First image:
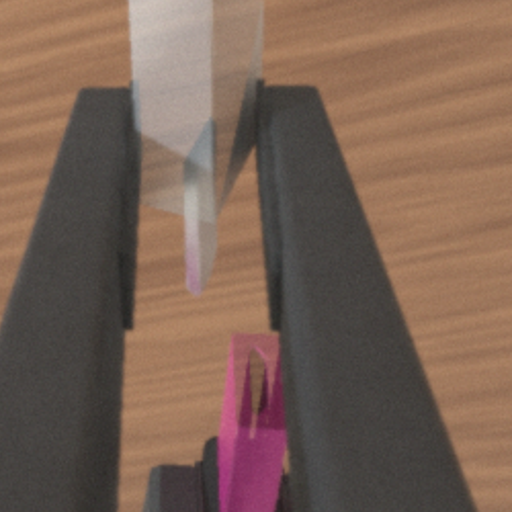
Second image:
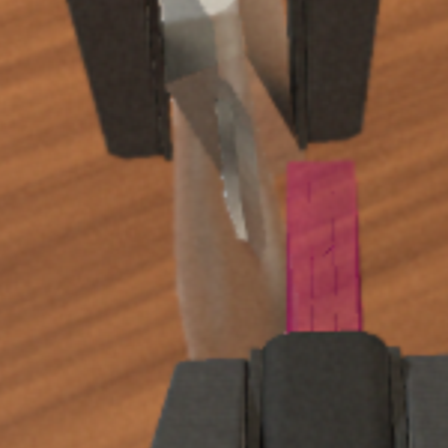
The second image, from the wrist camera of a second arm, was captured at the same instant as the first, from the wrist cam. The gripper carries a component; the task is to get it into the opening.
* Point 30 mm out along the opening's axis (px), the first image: (296, 136)
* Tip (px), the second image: (251, 253)

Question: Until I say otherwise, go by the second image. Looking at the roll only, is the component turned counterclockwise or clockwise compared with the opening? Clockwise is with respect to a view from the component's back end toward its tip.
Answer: Clockwise
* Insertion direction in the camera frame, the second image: [-0.01, 0.65, -0.76]

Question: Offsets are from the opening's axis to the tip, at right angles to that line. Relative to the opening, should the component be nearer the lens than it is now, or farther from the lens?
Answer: Nearer

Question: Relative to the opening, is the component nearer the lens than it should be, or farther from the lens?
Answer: Farther
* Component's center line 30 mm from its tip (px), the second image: (227, 25)
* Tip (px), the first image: (204, 283)
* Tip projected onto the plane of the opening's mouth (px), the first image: (200, 313)
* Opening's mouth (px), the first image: (259, 379)
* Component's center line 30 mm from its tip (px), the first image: (200, 40)
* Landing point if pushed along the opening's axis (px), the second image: (250, 292)
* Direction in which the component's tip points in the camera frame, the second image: [0.08, 0.66, -0.75]
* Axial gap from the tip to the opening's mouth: 4.3 mm

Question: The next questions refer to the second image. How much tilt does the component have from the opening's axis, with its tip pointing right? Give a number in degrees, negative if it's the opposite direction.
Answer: 5
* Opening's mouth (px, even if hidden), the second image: (321, 217)

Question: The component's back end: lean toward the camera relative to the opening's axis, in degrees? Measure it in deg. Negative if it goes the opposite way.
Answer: 0

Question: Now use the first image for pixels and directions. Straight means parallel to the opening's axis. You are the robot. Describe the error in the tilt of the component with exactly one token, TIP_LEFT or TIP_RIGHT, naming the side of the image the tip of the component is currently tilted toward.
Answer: TIP_RIGHT
